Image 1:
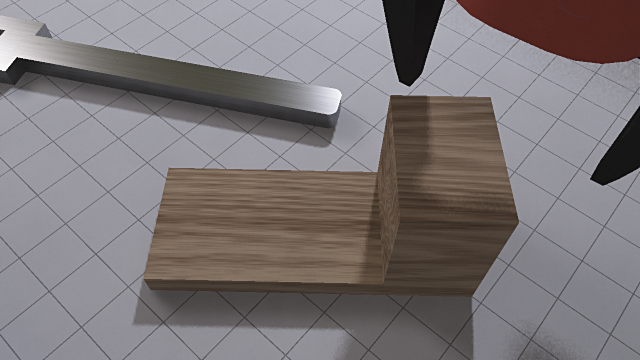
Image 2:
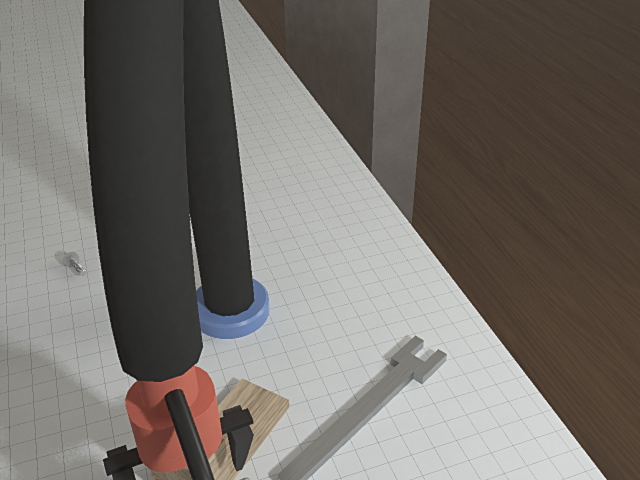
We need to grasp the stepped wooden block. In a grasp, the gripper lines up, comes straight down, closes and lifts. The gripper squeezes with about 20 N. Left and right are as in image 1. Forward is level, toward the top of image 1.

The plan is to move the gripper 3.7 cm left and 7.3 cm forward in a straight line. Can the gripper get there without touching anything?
Yes.
